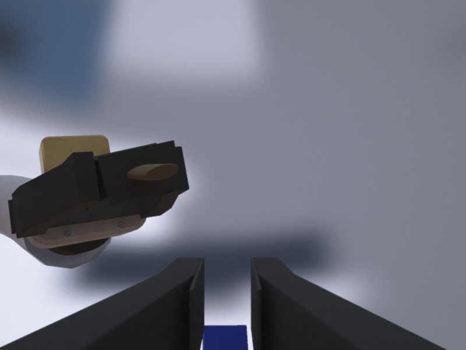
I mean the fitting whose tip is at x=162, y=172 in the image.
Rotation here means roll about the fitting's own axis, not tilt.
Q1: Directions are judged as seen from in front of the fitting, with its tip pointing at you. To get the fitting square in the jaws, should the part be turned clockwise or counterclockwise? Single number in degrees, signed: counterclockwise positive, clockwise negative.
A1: -9
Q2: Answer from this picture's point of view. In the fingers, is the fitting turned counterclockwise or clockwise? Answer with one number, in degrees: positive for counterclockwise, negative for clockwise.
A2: 9
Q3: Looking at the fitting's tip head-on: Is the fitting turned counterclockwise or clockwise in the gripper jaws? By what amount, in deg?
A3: 9 degrees counterclockwise
